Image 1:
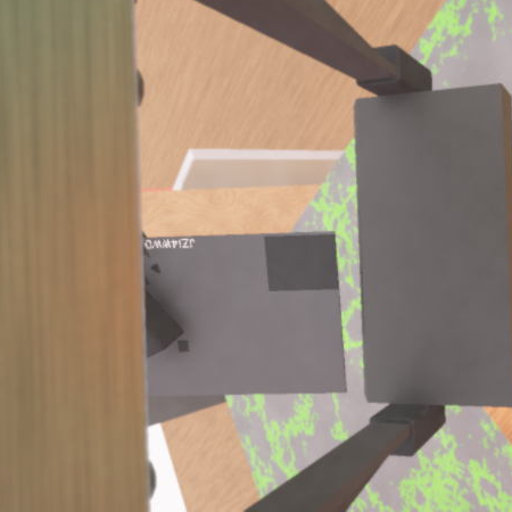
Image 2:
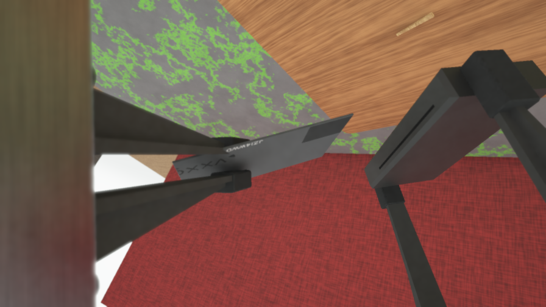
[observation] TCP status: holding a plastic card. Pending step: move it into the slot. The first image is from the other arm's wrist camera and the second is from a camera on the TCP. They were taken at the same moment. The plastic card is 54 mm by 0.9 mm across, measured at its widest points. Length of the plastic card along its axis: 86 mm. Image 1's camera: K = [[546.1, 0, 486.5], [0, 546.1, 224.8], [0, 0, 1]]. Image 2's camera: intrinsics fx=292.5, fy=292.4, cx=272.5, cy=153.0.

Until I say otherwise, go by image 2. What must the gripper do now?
Tilt the plastic card's back end 9° up in the image and 5° away from the camera, pivoting on its leading end. Roll it 8° counterclockwise, as seen from its back end. Move the plastic card 6.4 mm down in the image and 32.5 mm toward the camera. Then slide it straight in.

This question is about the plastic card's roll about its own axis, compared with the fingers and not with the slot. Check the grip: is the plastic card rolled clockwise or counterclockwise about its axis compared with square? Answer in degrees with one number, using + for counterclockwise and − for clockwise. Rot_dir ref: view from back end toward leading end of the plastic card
+22
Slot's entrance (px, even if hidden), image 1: (362,234)
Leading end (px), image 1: (340,313)
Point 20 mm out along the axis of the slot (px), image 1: (299,237)
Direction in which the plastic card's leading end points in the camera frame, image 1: [1.00, -0.03, -0.06]
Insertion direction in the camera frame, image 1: [0.97, -0.04, -0.23]
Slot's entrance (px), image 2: (401,142)
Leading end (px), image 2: (335,137)
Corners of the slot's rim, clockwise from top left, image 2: (431,105), (433,108), (380,168), (379,166)
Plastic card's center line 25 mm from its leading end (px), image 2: (295,149)
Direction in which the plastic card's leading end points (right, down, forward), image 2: [0.93, -0.26, 0.24]
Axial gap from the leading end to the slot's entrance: 19.5 mm
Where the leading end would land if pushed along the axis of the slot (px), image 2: (367,134)
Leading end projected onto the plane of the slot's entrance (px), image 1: (396,312)

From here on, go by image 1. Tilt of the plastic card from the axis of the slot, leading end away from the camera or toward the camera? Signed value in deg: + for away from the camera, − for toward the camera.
+10
